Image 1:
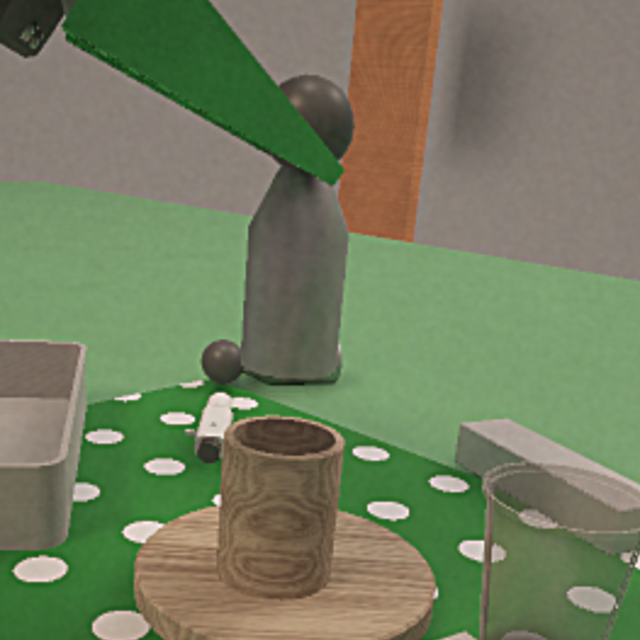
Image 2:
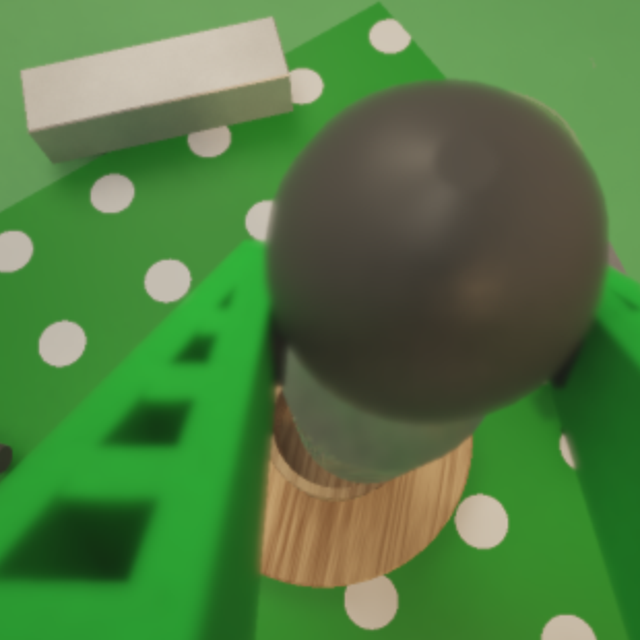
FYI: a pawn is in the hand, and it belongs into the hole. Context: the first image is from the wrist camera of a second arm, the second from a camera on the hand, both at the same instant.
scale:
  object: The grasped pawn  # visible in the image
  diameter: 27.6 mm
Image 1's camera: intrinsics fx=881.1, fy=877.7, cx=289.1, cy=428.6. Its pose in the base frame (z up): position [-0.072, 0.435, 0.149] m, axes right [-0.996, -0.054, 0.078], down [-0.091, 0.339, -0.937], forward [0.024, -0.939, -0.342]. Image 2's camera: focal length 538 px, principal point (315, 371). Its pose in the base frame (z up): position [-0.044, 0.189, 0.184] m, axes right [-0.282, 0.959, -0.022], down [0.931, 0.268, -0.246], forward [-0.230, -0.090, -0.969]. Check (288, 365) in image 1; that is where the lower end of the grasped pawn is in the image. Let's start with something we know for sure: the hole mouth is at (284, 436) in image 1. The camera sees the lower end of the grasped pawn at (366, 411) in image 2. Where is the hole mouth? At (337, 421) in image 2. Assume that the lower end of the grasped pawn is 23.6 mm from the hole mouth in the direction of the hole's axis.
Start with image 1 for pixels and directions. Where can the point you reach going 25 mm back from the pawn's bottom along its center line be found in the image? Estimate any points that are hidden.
(295, 279)
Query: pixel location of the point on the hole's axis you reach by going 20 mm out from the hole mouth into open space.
(289, 372)
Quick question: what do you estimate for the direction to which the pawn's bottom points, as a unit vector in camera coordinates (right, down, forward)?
[-0.08, 0.94, 0.34]
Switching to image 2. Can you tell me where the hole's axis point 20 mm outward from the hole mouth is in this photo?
(339, 405)
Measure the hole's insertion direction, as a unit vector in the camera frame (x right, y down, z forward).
[0.02, 0.25, 0.97]
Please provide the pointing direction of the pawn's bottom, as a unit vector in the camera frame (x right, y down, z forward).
[0.02, 0.25, 0.97]
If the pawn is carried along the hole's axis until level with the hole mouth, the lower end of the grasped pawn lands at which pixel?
(359, 429)
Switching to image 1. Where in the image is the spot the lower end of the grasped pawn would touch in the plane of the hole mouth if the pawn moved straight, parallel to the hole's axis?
(281, 442)
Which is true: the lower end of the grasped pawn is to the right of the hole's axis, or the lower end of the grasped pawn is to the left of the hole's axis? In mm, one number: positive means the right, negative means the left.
-0.6
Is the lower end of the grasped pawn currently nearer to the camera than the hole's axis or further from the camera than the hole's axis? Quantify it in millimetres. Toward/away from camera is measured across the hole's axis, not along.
nearer, 5.5 mm
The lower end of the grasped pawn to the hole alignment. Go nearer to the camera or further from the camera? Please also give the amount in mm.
further, 5.5 mm
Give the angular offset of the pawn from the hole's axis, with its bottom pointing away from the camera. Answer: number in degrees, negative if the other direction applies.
0.0
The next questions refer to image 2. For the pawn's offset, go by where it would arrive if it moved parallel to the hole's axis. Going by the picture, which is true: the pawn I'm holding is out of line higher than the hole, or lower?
lower
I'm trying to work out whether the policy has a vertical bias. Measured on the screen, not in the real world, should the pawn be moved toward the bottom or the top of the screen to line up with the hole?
Top
